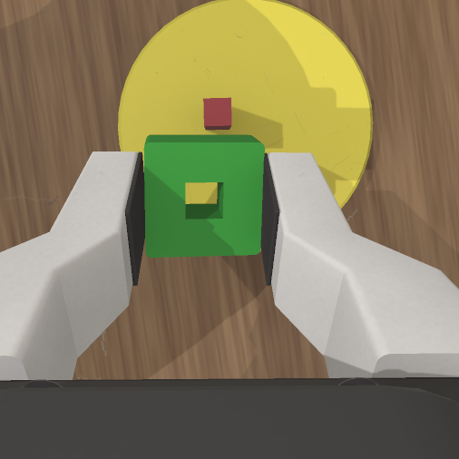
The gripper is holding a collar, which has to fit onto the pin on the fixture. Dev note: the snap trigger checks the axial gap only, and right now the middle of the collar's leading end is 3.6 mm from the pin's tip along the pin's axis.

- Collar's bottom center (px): [200, 187]
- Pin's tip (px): [217, 112]
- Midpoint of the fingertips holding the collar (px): [202, 188]
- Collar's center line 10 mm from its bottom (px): [203, 199]
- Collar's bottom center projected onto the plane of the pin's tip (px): [200, 186]
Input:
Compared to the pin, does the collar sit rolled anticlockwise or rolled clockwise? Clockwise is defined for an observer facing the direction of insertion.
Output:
Clockwise
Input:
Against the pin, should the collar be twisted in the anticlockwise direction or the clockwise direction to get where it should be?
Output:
anticlockwise
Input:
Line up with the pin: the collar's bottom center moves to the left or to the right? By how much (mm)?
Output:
Right, 4.1 mm
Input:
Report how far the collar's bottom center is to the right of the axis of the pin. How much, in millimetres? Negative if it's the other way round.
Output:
-4.1
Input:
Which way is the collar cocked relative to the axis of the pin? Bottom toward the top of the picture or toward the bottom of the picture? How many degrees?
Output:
Up, 10°
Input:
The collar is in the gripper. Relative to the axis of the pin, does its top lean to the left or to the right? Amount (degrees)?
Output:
Right, 6°
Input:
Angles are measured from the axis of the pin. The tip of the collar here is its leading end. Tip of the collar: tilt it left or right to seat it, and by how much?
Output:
Right by 6°
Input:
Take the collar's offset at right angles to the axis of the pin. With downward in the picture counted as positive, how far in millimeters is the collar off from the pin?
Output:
+18.0 mm
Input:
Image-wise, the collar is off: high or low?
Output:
Low
